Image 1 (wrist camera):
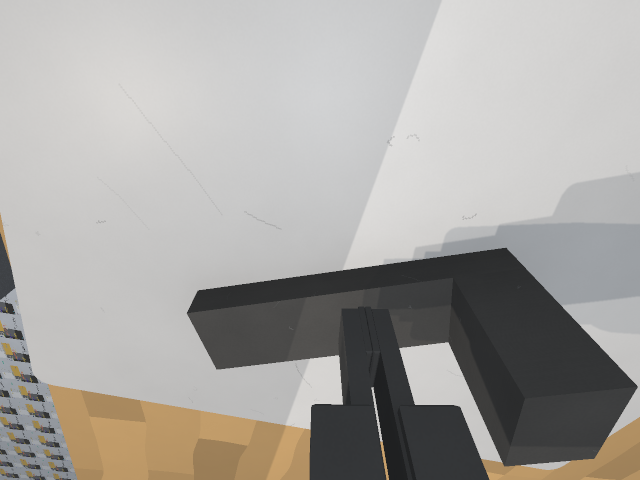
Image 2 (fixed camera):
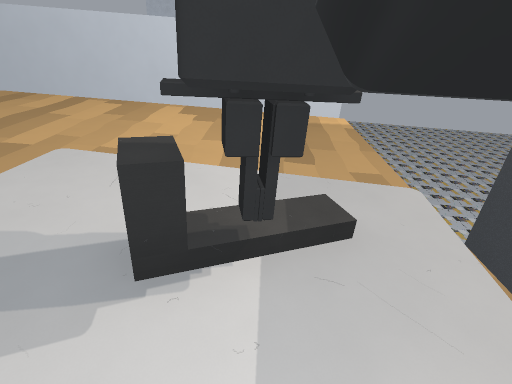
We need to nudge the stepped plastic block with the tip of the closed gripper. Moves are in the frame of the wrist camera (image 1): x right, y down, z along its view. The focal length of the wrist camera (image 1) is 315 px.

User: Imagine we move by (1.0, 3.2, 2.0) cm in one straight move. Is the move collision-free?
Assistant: Yes
